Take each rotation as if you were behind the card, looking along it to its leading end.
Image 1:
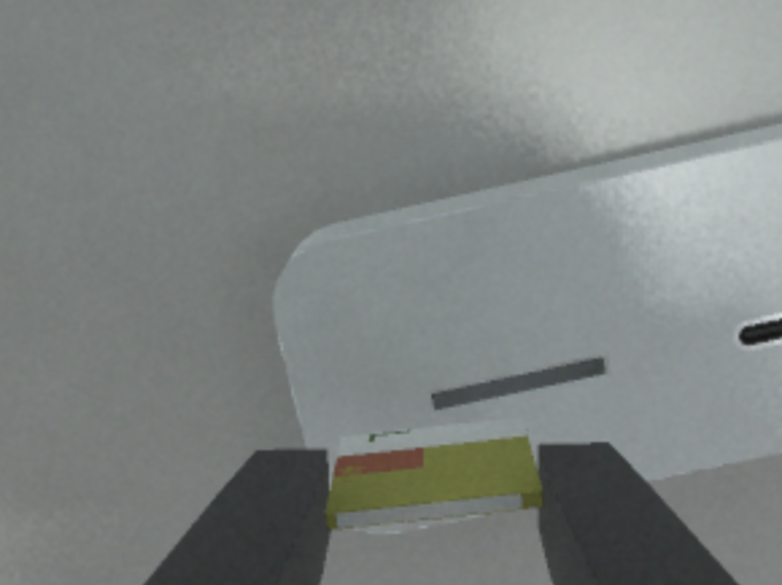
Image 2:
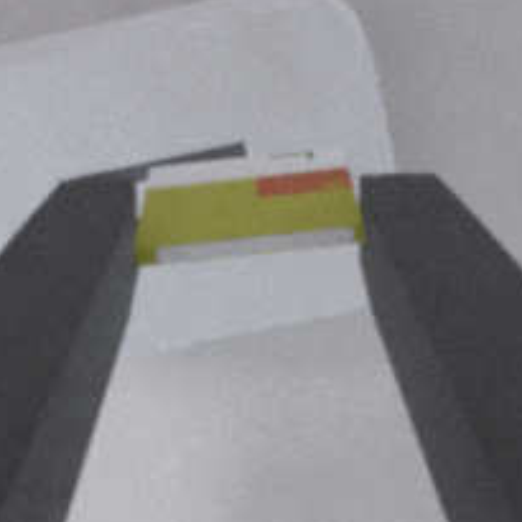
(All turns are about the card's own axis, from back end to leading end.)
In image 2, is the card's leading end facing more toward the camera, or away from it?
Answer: Away
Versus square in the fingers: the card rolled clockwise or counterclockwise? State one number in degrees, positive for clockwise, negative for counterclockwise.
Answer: -5
